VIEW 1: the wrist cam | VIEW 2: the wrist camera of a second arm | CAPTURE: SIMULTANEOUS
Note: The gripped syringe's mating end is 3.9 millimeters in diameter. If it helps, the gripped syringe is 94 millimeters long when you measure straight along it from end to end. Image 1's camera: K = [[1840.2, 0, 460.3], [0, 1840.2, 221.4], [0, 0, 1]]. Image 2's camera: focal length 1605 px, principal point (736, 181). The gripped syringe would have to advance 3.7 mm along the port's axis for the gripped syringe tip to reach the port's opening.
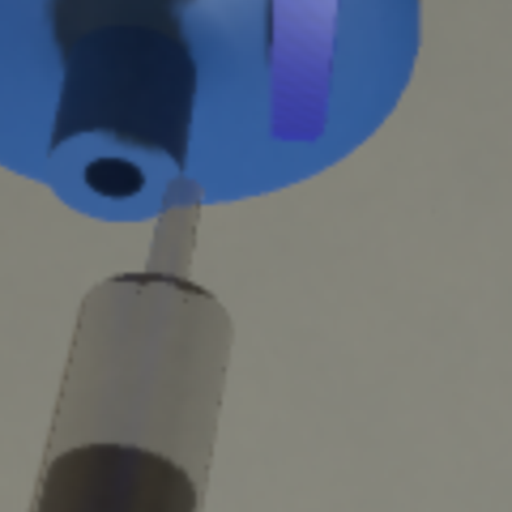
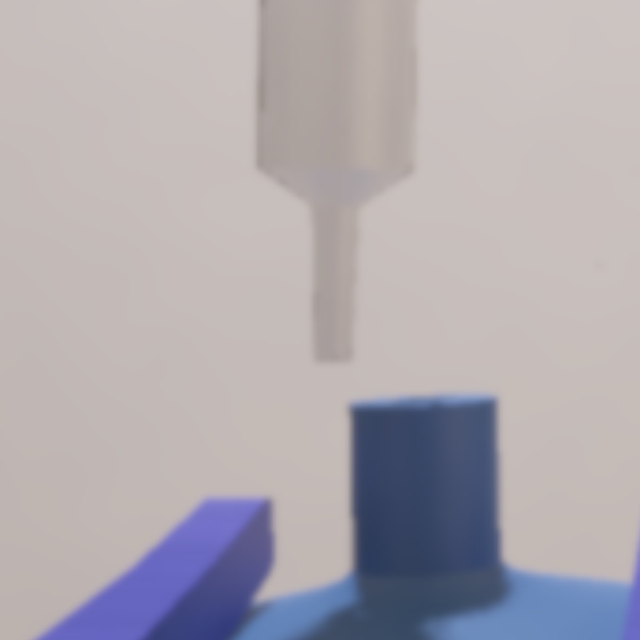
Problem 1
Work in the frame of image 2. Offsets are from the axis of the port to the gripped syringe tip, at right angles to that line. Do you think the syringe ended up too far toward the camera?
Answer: Yes
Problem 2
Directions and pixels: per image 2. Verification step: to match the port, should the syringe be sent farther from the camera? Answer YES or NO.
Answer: YES
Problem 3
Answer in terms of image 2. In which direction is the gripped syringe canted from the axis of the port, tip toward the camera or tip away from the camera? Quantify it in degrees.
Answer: away, 3.3°
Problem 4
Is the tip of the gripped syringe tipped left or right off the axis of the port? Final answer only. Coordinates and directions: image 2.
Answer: left
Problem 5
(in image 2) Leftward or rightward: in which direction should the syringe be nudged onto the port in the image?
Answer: Rightward
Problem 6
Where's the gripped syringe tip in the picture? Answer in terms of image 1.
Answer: (184, 190)
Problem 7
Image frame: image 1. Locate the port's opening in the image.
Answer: (114, 177)
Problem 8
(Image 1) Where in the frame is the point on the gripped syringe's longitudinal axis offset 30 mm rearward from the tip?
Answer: (126, 466)
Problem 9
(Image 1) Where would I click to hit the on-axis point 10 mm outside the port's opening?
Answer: (99, 263)
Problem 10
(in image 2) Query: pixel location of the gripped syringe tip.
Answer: (333, 359)
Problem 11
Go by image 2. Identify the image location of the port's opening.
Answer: (423, 399)
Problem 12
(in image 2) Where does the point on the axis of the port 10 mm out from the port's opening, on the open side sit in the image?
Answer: (421, 280)
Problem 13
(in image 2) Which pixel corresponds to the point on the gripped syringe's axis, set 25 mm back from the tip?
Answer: (338, 56)
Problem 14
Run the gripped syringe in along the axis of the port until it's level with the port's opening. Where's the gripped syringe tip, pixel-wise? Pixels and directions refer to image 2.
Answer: (333, 405)
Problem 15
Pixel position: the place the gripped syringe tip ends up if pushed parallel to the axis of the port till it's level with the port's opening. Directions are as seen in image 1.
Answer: (188, 159)
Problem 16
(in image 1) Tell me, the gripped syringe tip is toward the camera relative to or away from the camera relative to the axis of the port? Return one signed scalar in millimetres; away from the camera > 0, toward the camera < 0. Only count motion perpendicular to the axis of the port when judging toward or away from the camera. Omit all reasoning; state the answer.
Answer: -4.0
